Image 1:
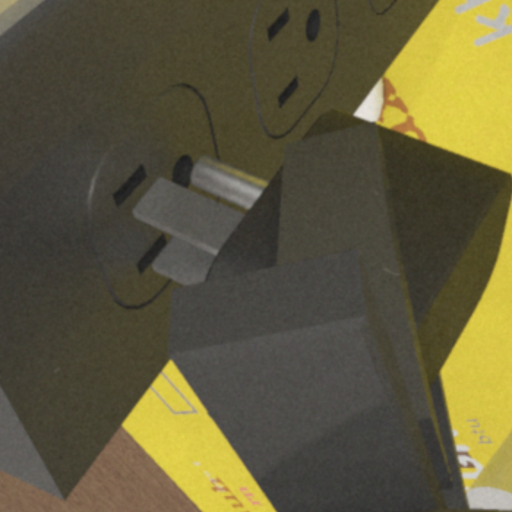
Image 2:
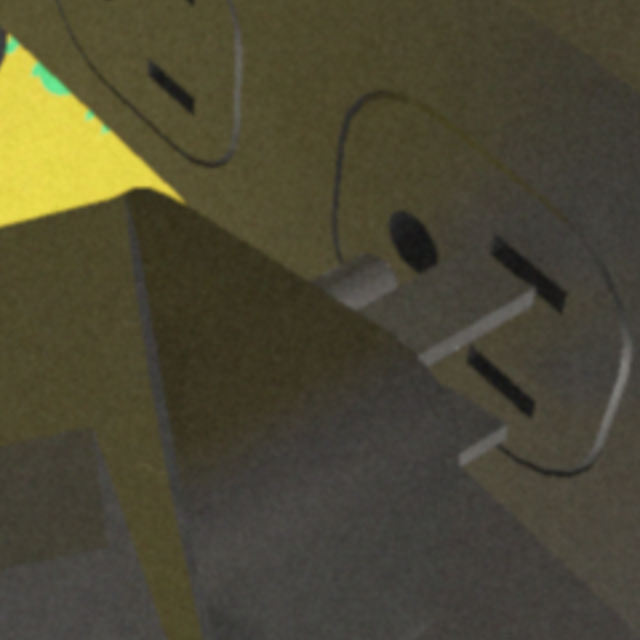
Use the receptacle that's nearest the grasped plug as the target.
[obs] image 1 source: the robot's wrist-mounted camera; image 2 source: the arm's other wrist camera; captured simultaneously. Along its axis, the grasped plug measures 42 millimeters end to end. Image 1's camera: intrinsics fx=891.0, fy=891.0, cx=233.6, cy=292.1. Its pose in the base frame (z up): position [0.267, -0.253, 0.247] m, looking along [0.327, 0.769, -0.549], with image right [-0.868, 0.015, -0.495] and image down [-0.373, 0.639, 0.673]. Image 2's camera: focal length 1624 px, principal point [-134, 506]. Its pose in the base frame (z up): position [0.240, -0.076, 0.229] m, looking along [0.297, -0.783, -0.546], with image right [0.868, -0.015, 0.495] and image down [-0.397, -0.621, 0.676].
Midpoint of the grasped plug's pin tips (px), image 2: [436, 312]
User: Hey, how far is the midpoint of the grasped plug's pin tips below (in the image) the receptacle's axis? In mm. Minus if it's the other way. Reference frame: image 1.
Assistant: -0.5
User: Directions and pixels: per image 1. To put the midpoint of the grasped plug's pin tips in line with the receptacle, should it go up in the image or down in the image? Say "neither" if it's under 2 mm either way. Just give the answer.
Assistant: neither
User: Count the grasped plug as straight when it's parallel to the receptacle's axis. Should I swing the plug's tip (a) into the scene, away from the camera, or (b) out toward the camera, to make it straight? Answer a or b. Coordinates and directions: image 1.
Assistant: a
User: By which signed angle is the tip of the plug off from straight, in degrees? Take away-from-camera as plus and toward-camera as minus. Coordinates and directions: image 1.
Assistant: -4°
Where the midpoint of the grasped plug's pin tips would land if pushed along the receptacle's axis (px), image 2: [464, 295]
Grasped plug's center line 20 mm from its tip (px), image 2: [236, 426]
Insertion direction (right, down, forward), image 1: [-0.85, -0.25, 0.46]
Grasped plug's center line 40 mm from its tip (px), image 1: [436, 315]
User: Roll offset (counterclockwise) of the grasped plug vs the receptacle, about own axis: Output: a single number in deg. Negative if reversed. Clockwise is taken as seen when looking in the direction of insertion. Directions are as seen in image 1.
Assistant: 9
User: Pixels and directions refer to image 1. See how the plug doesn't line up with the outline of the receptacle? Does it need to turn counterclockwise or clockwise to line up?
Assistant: clockwise
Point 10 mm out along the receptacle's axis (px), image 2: [359, 352]
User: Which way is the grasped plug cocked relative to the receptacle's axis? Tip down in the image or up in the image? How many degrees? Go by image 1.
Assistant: Up, 9°
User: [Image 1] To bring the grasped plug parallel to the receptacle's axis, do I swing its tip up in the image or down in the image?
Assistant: Down
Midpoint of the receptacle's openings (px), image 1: [161, 198]
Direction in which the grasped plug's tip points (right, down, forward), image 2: [0.83, -0.45, 0.32]
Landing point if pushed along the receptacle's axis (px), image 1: [159, 194]
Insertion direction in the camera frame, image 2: [0.85, -0.50, 0.16]
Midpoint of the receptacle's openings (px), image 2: [465, 288]
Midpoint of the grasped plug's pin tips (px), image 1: [175, 198]
